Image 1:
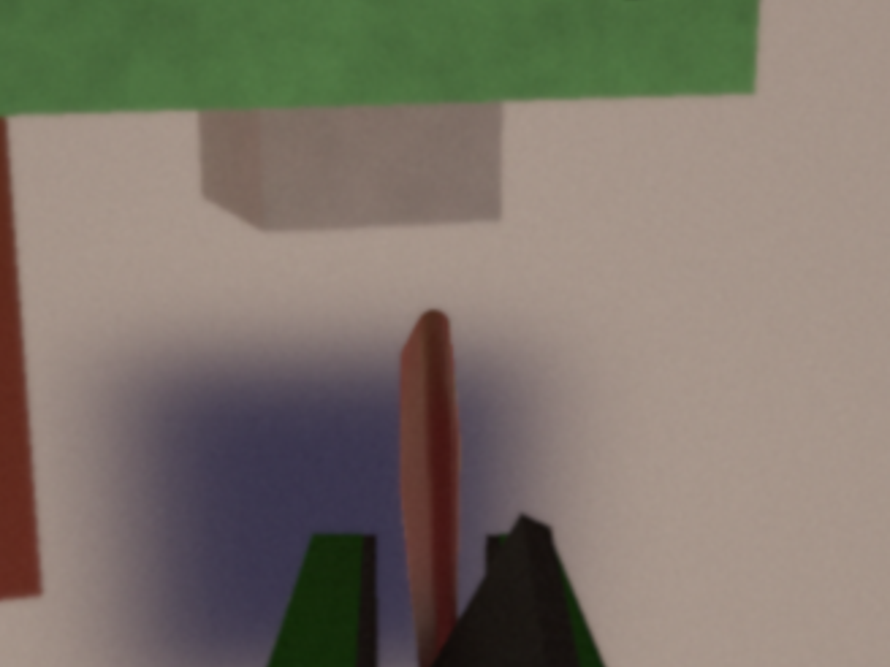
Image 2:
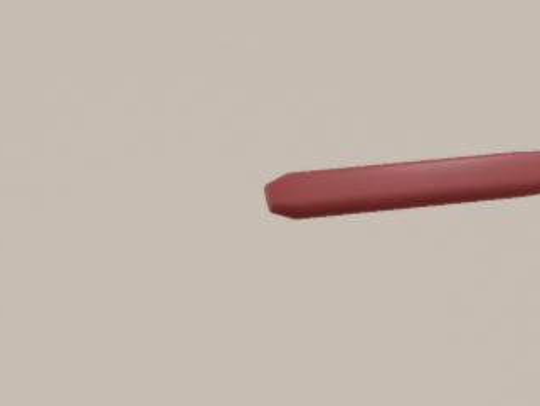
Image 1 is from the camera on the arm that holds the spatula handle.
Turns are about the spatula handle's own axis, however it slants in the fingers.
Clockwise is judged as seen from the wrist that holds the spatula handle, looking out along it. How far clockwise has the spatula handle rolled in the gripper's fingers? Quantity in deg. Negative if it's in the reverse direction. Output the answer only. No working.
26.9

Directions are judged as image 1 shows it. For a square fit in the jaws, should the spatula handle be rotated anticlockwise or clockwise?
Anticlockwise

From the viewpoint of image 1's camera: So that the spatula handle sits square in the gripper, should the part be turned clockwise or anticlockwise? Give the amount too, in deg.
26.9° anticlockwise

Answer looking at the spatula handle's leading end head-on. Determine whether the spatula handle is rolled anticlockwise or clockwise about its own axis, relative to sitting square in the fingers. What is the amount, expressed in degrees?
26.9° anticlockwise
